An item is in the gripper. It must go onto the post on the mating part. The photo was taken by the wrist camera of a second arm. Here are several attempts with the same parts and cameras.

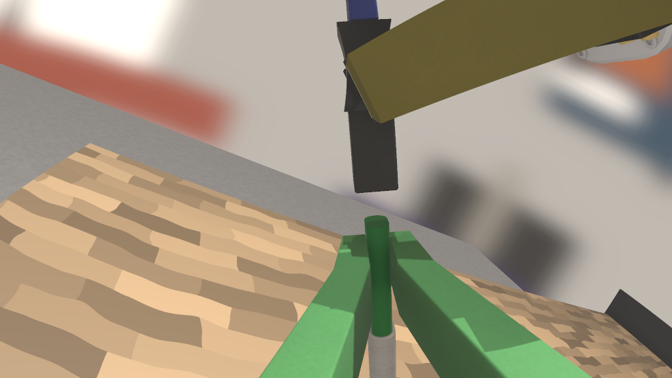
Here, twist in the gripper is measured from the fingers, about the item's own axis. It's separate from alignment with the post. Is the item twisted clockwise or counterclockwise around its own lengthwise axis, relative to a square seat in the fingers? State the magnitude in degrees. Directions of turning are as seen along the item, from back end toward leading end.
0 deg
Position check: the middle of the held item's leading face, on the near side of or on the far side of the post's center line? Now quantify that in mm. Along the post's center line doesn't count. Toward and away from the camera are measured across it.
0 mm
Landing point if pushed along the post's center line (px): (376, 221)

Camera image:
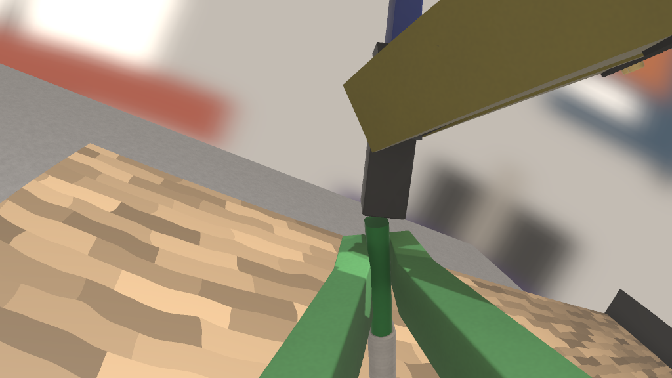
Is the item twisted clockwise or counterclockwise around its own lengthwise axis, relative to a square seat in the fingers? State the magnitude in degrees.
30 deg counterclockwise
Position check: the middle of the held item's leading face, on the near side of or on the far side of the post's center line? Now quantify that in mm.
1 mm to the near side
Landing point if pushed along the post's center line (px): (382, 222)

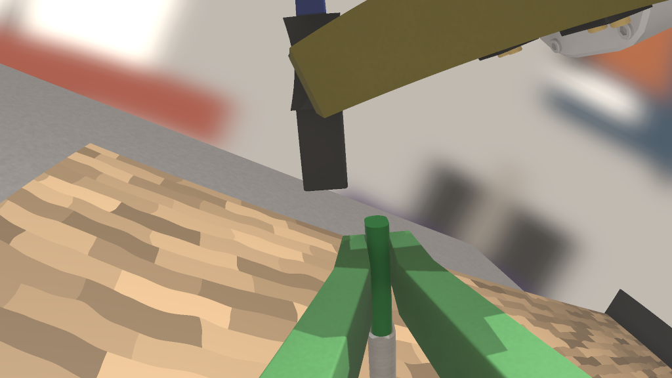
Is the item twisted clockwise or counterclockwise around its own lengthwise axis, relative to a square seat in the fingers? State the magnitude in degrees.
0 deg
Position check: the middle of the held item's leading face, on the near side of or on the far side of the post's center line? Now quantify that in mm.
1 mm to the near side
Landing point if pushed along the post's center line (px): (330, 225)

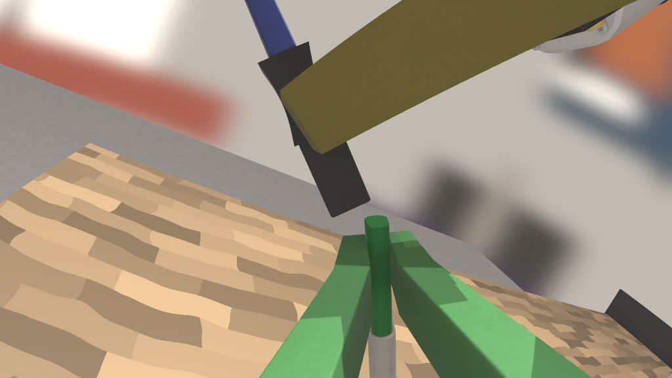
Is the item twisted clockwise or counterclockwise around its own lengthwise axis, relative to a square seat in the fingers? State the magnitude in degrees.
5 deg counterclockwise
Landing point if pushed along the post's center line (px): (348, 223)

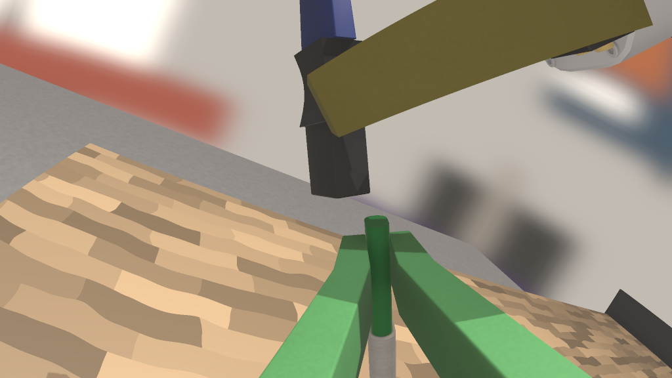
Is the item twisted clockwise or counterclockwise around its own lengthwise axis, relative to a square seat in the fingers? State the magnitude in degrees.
31 deg counterclockwise
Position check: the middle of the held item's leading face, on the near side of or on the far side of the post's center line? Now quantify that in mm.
5 mm to the far side
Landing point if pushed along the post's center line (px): (341, 218)

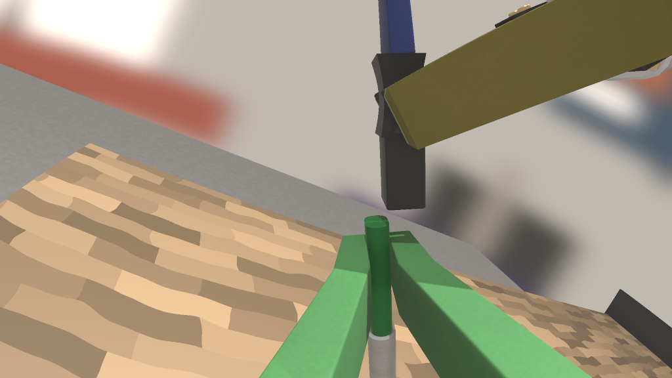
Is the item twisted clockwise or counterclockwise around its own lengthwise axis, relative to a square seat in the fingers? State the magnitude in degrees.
0 deg
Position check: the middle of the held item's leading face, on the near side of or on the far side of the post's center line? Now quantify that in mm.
8 mm to the far side
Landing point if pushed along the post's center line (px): (402, 211)

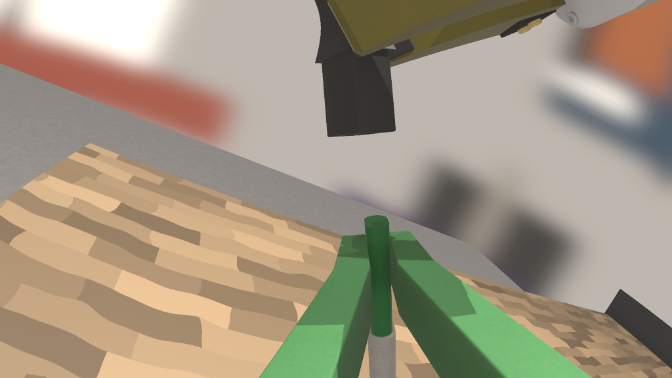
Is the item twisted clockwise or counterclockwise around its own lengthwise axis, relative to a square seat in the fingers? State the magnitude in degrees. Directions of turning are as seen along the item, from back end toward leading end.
31 deg counterclockwise
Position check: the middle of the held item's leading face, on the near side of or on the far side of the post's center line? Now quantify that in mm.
4 mm to the near side
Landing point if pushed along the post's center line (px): (366, 227)

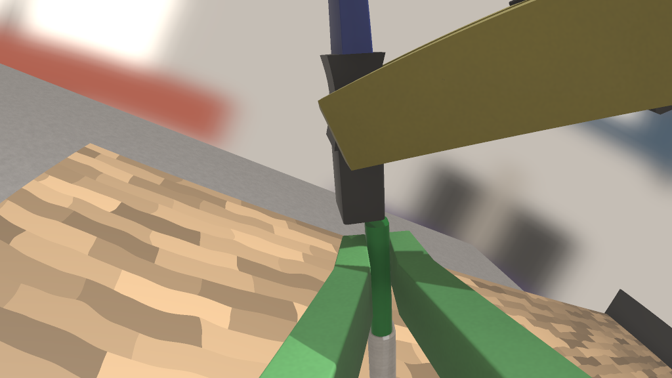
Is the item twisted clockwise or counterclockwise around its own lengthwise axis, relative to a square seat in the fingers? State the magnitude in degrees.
19 deg counterclockwise
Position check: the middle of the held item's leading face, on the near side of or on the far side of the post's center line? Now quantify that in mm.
1 mm to the far side
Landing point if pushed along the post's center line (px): (359, 221)
